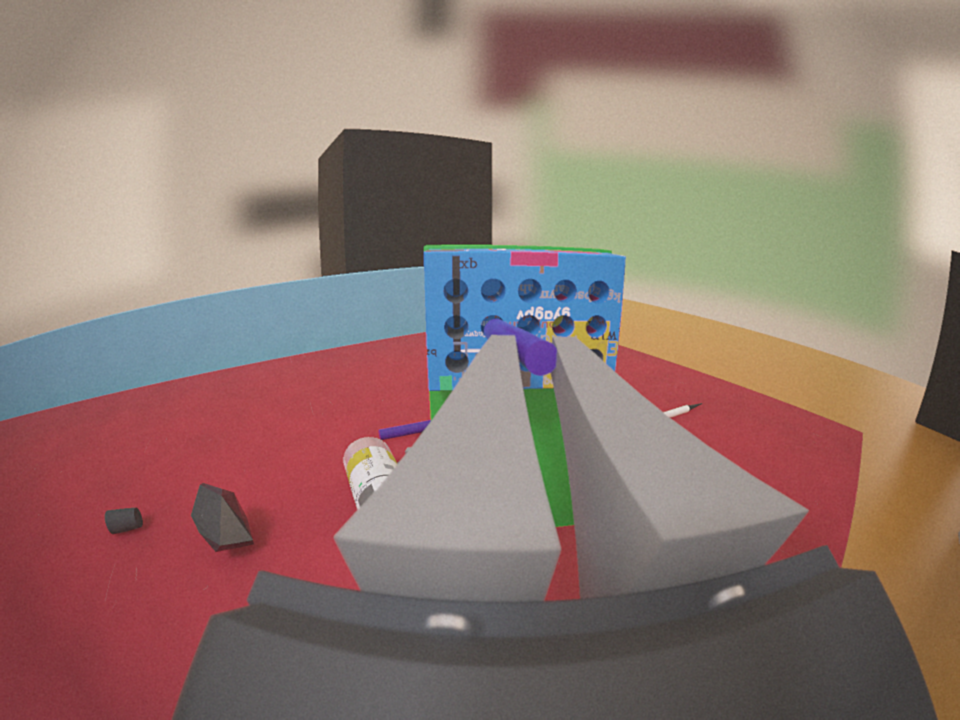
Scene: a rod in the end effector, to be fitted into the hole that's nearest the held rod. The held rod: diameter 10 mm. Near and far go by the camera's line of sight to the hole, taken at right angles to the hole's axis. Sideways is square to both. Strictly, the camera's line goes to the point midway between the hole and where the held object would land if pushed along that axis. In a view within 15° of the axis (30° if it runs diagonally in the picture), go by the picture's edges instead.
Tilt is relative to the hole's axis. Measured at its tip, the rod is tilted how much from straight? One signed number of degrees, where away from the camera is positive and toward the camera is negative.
+3°
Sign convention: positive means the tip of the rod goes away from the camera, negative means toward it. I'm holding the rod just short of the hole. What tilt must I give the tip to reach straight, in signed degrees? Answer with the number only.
-3
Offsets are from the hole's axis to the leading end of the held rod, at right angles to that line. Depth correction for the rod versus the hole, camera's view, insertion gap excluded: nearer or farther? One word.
nearer
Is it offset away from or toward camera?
Away
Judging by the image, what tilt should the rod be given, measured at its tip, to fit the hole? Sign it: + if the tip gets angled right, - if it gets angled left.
10°
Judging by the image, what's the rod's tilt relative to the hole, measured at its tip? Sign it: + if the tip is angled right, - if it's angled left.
-10°
